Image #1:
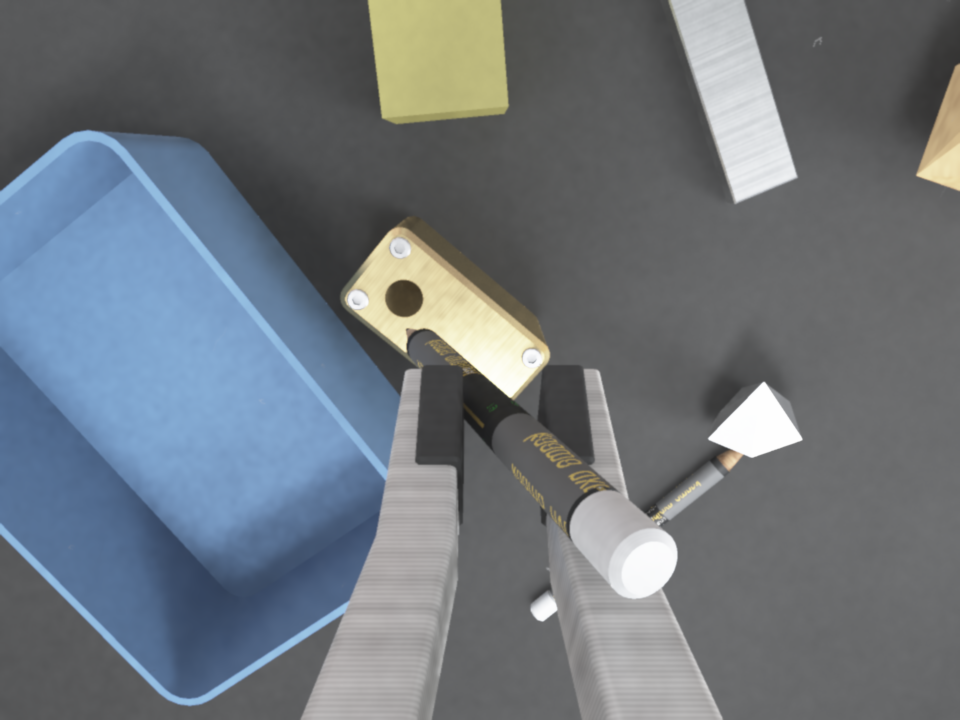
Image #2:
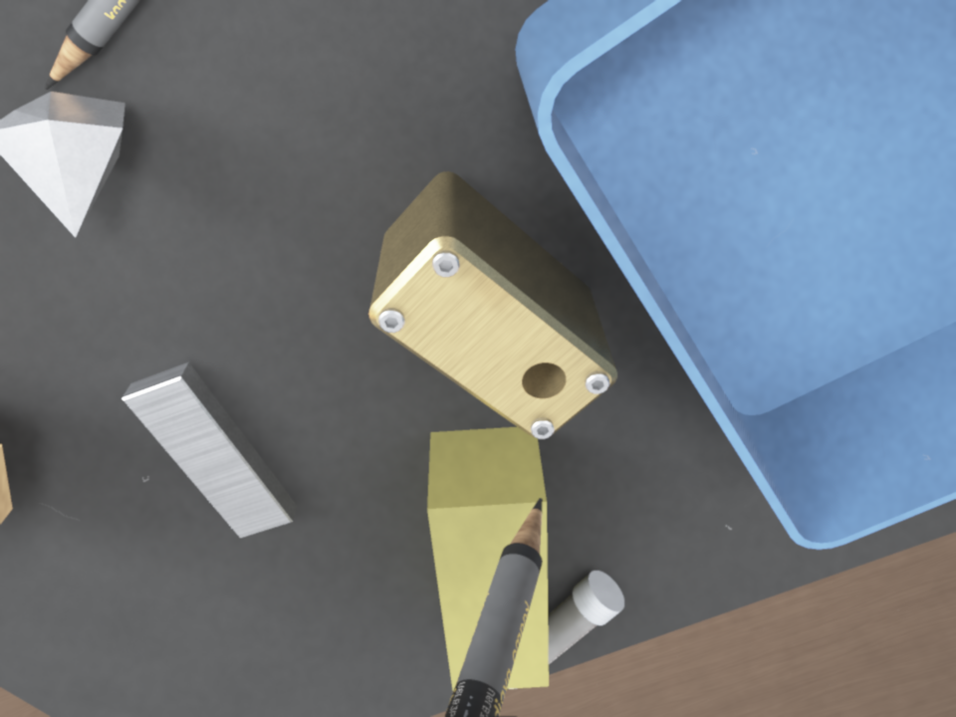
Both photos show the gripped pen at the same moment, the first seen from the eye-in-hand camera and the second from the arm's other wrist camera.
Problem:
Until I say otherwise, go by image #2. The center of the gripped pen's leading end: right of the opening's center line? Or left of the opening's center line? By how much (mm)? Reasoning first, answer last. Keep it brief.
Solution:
Leading end at [540, 499], opening at [544, 380]
Gap along the axis ≈ 42.7 mm
Pushed straight in, it lands at [524, 381]
Its miss has a component of 19.3 px left
Scale that way ≈ 3.83 px/mm
Offset = 19.3 / 3.83 = 5.0 mm
=> Left, 5.0 mm
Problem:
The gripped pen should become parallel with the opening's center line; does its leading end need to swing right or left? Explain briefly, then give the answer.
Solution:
Leading end at [540, 499]
30 mm back along its center line: [504, 613]
If it were straight, that would be at [557, 620]
The difference has a component of 51.1 px left
At about 5.59 px/mm, that's 51.1 / 5.59 = 9.1 mm
Its tail end leans asin(9.1 / 30) = 18° that way, so its leading end points right
=> Left
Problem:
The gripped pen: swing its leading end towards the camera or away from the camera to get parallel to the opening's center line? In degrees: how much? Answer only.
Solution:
Towards, 4°
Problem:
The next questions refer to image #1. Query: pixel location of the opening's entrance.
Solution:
[404, 298]
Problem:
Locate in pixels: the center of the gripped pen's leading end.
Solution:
[407, 329]
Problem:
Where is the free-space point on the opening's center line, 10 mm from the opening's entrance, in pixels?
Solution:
[400, 305]
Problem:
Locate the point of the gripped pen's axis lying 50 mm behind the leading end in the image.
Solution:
[467, 389]
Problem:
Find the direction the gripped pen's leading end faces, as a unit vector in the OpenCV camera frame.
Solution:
[-0.31, -0.26, 0.92]
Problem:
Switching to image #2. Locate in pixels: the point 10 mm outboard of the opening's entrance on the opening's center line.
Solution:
[548, 404]
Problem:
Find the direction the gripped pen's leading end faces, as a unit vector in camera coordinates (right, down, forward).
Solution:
[0.29, -0.53, 0.80]
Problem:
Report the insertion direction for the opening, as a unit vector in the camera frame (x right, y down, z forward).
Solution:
[-0.03, -0.56, 0.83]
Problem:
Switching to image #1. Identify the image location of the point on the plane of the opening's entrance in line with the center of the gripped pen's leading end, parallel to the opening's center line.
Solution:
[420, 297]
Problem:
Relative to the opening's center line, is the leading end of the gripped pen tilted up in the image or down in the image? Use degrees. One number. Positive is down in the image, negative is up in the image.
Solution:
0
